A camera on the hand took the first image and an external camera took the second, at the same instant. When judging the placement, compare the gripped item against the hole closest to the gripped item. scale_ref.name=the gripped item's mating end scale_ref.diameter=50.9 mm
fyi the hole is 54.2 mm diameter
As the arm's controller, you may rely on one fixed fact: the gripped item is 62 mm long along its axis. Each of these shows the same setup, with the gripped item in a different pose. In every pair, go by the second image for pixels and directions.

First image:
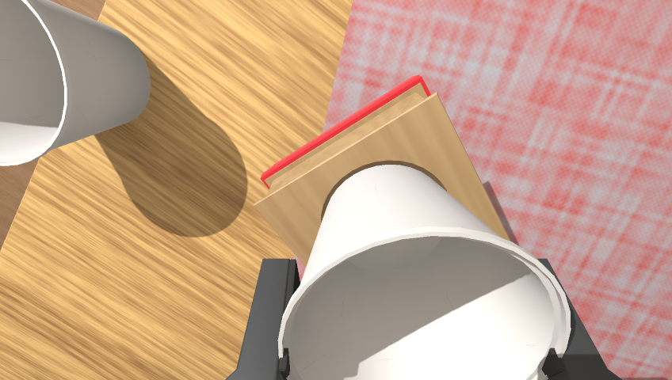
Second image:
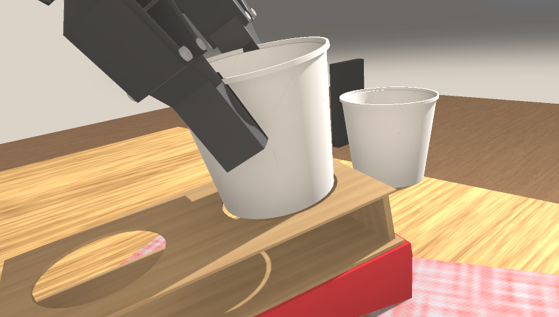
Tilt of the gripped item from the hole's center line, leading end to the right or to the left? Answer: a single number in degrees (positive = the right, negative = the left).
0
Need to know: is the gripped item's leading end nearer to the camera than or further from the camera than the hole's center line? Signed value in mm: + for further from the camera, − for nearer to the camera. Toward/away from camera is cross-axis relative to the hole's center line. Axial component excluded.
0.0
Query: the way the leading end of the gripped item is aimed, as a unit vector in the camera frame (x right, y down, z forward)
[0.22, 0.91, 0.35]

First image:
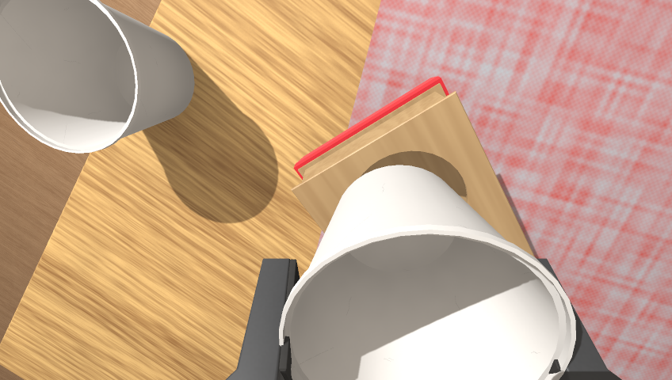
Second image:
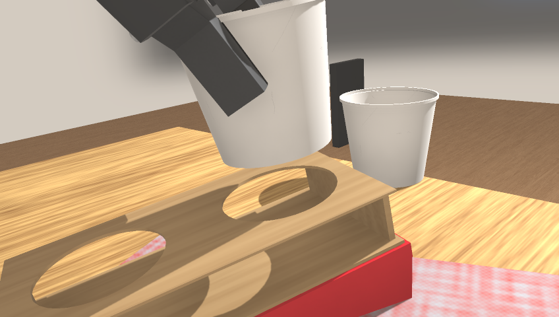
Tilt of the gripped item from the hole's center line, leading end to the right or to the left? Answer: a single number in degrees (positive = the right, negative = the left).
-1
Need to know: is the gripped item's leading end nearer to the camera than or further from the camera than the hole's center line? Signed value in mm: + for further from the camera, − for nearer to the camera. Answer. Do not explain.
+7.3
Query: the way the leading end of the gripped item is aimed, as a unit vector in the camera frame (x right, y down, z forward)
[0.21, 0.93, 0.31]

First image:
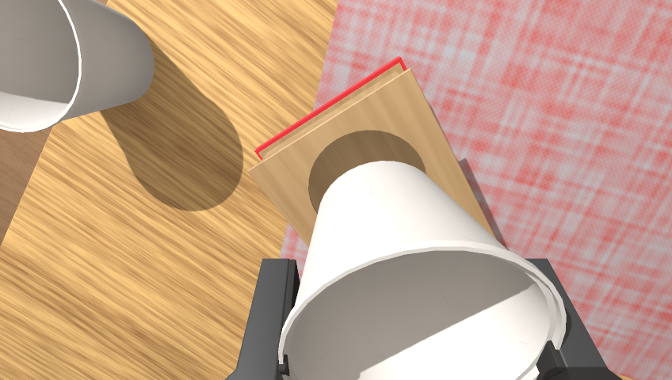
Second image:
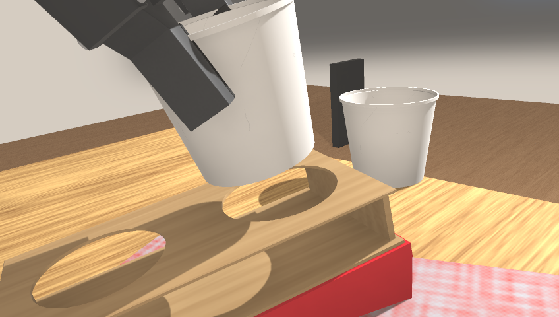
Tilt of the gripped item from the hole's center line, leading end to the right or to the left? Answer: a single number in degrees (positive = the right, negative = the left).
+4
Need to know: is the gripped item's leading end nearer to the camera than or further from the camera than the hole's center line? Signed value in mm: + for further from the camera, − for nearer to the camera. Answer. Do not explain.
-2.5
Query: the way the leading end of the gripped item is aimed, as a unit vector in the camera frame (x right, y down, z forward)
[0.29, 0.88, 0.38]

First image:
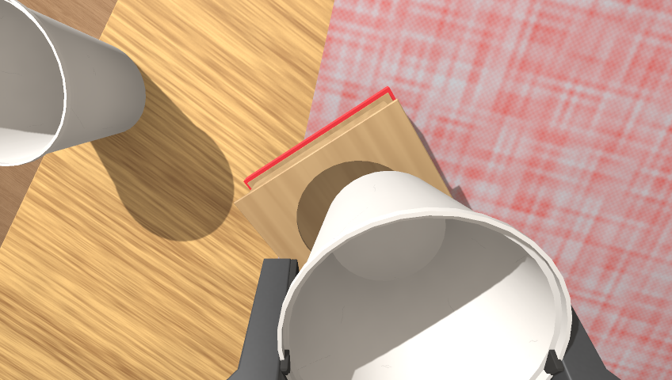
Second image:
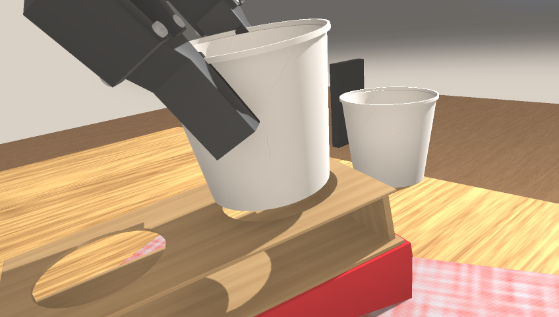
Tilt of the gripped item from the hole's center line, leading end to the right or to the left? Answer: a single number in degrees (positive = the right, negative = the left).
-2
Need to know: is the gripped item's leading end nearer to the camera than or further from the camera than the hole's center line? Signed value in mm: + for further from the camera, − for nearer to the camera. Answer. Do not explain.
-10.8
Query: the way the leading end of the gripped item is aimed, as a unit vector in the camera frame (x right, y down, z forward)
[0.18, 0.91, 0.36]
